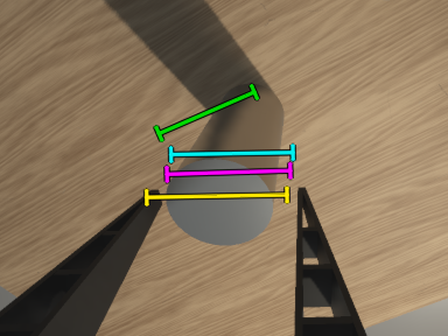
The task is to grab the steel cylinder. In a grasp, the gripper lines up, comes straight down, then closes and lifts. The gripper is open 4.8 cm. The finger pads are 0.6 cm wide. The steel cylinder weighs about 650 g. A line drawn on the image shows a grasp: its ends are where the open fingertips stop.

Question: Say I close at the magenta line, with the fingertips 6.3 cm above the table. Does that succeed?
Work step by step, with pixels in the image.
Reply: Open fingertips: [166, 174] and [290, 170]
Way in: clear.
The fingers overlap it by 2.1 cm from their tips.
Width at the pads: 3.5 cm
Once gripped, the pads press on it head-on.
Weight: about 650 g
Center of mass: [240, 149], 0.1 cm horizontally from the middle of where it's gripped
The pads can hold that.
Answer: Yes
